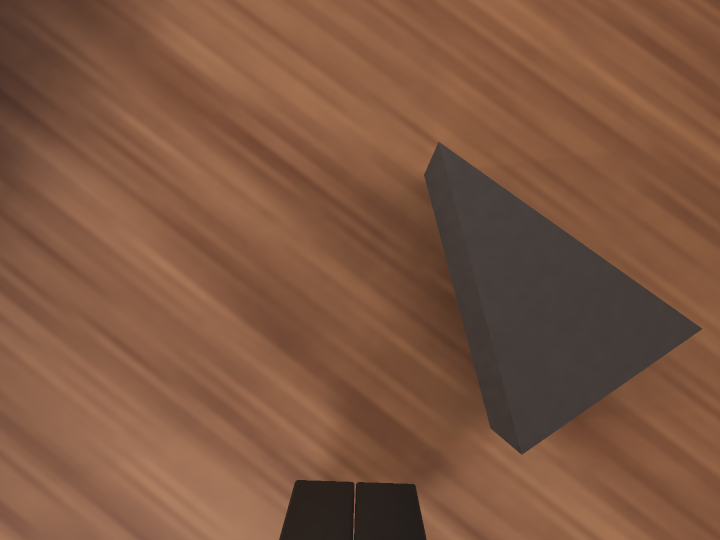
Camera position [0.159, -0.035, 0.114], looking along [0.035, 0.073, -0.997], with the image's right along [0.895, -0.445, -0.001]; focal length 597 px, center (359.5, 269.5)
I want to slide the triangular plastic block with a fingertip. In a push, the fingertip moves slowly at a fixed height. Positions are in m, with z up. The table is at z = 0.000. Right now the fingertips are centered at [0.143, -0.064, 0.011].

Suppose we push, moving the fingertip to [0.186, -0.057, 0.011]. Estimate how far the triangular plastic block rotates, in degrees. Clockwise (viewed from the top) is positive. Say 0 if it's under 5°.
-48

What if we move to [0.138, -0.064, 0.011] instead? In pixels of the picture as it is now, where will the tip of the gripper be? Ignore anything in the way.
[326, 528]
